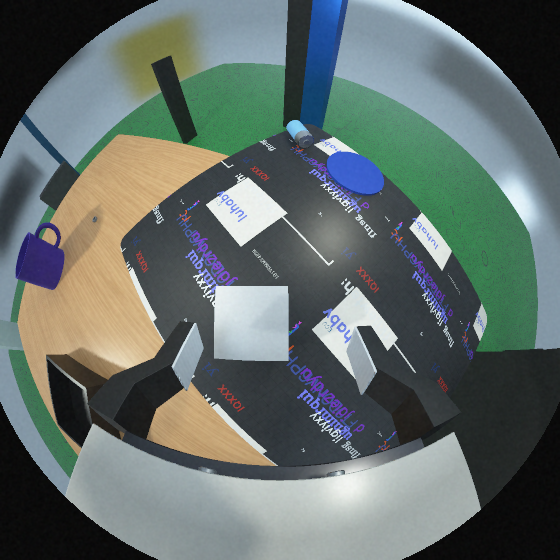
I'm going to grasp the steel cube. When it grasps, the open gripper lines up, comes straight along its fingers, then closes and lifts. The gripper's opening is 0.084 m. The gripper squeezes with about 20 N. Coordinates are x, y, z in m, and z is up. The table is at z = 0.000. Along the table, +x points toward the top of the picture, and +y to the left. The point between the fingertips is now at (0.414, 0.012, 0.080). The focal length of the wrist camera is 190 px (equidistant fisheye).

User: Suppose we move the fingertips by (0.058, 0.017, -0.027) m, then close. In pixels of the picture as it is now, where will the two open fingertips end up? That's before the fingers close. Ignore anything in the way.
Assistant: (198, 255) and (309, 257)

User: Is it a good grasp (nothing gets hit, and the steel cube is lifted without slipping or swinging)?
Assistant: No.
